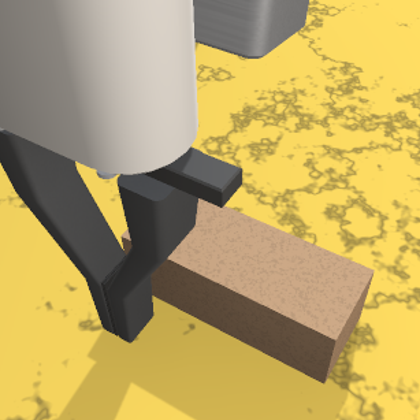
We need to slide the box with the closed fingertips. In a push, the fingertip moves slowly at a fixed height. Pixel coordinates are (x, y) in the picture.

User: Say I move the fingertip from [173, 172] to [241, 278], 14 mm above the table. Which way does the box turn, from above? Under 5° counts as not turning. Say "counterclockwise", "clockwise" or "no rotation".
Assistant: counterclockwise
